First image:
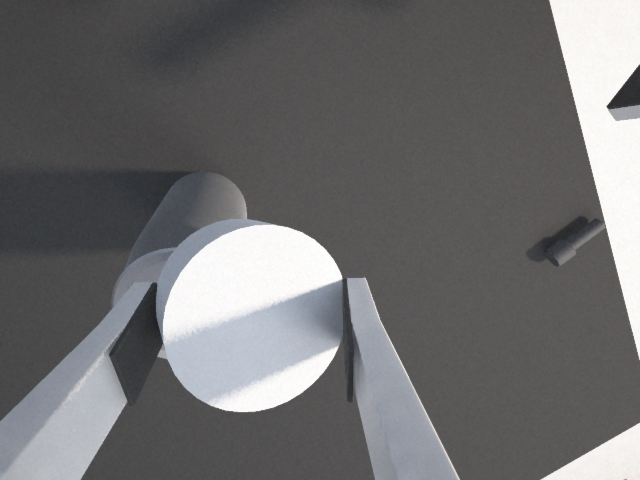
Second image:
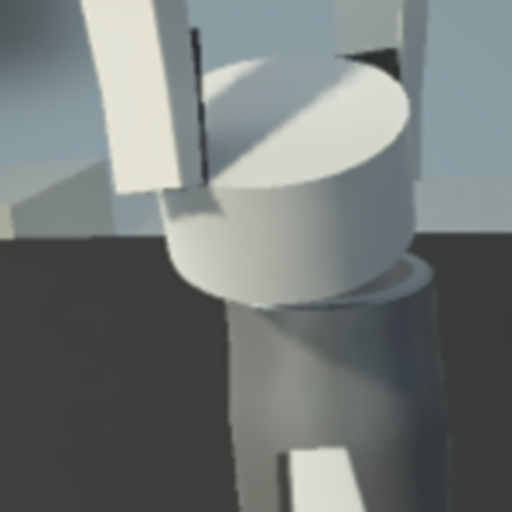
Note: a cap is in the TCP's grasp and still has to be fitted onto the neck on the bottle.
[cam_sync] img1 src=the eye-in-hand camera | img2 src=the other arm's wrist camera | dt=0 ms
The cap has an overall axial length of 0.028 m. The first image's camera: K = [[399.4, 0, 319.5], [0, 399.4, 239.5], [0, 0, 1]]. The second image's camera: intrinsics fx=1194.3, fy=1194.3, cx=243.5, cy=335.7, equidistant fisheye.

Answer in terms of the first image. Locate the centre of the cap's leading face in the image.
(238, 296)

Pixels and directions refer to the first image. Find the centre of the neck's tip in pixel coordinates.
(181, 308)

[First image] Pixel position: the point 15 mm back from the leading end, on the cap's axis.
(251, 307)

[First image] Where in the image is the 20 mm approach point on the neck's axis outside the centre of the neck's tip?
(173, 338)

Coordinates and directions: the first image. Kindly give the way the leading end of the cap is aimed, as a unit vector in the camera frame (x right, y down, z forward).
[-0.44, -0.11, 0.89]

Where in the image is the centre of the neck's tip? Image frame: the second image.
(328, 273)

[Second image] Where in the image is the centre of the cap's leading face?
(292, 227)

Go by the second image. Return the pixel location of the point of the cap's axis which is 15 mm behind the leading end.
(283, 168)

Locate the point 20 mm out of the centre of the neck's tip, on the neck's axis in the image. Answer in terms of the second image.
(322, 191)

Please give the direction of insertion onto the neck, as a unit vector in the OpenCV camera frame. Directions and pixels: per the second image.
[0.09, 0.94, 0.32]

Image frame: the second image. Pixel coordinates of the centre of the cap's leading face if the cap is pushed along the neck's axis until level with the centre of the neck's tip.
(299, 308)

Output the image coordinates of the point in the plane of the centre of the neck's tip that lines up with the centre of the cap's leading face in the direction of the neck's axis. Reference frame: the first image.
(238, 273)

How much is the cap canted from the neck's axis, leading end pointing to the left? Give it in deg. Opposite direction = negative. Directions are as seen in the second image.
-2.2

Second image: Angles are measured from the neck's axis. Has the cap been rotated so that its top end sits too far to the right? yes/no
no

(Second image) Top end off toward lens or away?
toward

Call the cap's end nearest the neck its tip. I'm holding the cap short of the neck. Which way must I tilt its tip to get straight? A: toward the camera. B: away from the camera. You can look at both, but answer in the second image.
A

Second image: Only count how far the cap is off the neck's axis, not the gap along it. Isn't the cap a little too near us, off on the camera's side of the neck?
Yes

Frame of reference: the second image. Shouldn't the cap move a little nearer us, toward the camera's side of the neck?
No

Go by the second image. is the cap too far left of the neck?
yes

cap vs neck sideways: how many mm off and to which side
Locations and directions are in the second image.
7.3 mm, left
